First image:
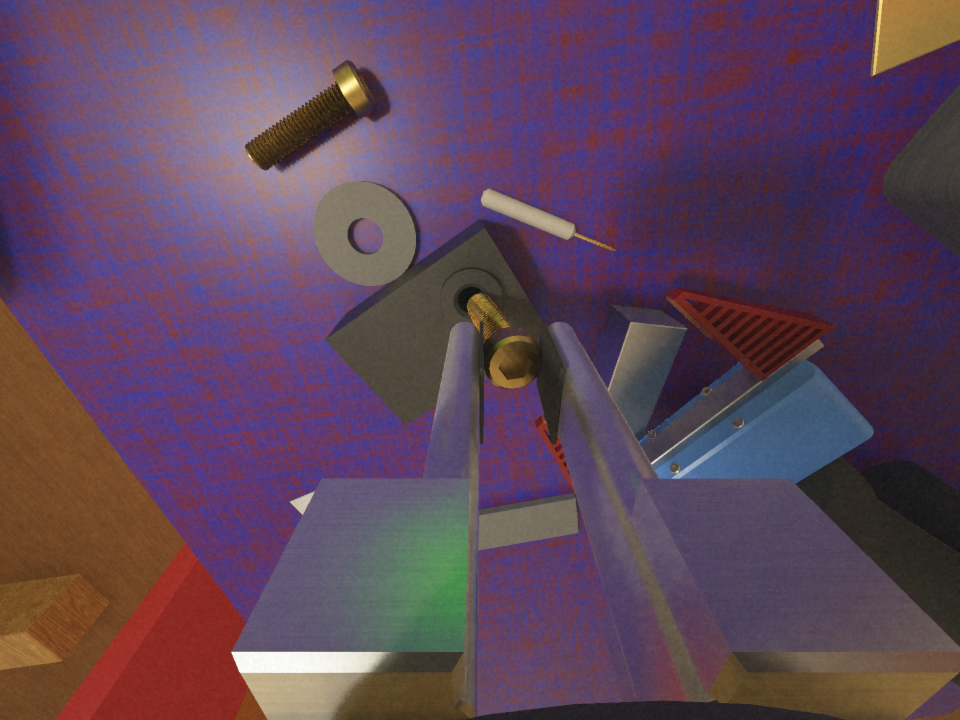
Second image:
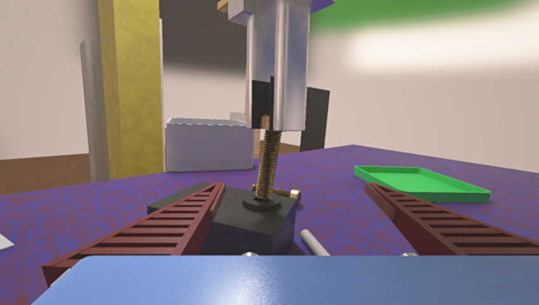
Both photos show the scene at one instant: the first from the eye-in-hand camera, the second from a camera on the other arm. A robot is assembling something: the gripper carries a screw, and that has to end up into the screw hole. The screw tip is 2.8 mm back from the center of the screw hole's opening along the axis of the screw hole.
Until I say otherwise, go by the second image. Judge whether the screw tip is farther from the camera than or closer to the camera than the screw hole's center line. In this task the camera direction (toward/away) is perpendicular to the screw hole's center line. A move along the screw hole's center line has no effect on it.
Closer
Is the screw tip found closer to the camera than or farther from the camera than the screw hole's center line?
Closer
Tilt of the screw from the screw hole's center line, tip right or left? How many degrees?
Left, 4.9°
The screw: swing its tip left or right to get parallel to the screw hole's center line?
Right
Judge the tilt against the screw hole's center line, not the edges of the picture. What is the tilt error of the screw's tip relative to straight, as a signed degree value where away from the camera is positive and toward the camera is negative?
+6.1°
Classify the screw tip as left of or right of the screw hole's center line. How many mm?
Right, 1 mm
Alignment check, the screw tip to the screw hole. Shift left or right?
Left
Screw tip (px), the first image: (479, 306)
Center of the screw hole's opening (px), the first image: (471, 301)
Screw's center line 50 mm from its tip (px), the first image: (509, 354)
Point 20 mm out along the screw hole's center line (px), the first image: (473, 317)
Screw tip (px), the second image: (263, 195)
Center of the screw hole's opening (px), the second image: (262, 197)
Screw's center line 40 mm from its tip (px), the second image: (271, 142)
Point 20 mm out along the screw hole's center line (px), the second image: (263, 171)
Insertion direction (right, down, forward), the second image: [-0.06, 0.98, 0.18]
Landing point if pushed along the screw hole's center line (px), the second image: (263, 199)
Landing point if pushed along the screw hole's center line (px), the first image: (479, 304)
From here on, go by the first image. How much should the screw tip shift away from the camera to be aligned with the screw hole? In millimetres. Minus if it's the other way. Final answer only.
-2
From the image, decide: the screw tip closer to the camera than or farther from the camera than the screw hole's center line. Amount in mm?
Farther, 2 mm
